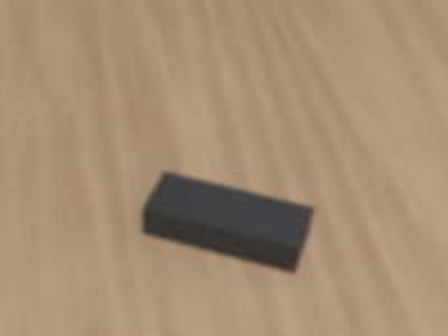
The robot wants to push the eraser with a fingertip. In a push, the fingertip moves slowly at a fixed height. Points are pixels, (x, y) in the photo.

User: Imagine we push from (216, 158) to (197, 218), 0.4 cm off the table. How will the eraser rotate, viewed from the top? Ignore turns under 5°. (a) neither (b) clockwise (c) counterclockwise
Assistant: c
